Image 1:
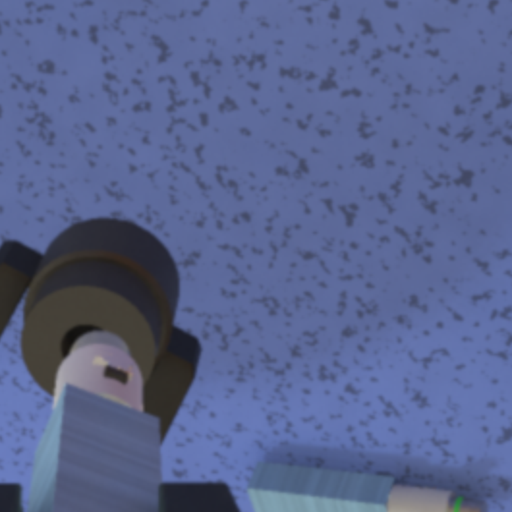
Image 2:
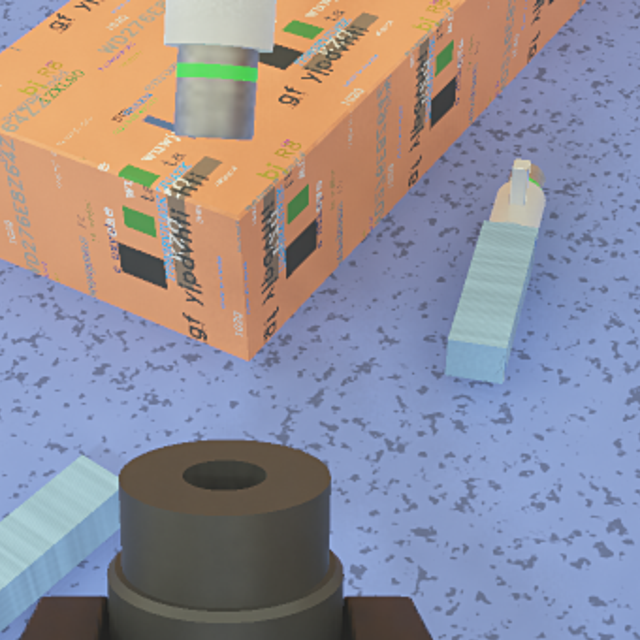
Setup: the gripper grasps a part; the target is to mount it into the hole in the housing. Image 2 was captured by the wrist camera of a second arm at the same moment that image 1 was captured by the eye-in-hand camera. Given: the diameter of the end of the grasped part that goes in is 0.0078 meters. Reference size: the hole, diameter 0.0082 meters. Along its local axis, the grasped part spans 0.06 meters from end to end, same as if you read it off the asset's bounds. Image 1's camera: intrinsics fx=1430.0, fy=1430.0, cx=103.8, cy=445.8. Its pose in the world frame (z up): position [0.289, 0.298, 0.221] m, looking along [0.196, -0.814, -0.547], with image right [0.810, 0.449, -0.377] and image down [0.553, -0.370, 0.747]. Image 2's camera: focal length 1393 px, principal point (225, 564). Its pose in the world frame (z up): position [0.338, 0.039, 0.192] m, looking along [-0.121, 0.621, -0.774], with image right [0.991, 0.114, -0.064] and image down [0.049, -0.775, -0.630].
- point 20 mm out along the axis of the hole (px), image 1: (65, 413)
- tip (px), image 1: (100, 358)
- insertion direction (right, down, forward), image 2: [0.01, 0.91, 0.42]
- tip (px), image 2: (213, 138)
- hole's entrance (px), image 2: (224, 474)
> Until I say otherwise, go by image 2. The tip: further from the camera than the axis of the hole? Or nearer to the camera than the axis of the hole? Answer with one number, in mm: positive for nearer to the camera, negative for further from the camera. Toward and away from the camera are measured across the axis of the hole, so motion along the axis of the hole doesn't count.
-14.9
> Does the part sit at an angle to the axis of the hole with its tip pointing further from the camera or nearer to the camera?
nearer
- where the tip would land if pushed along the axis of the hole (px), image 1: (128, 266)
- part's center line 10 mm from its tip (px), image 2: (219, 28)
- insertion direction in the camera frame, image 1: [0.14, -0.51, 0.85]
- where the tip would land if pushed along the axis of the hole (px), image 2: (216, 424)
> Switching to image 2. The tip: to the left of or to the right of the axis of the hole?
left
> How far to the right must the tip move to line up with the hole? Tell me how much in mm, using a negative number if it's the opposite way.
0.8
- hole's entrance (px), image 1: (87, 348)
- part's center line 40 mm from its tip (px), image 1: (93, 506)
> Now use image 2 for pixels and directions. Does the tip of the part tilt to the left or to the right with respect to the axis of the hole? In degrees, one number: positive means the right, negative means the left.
-4
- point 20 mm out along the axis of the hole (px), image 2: (223, 267)
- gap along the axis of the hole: 29.2 mm
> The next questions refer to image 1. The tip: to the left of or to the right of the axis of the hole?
right
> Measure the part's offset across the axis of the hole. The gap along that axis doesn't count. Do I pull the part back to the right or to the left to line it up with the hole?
left
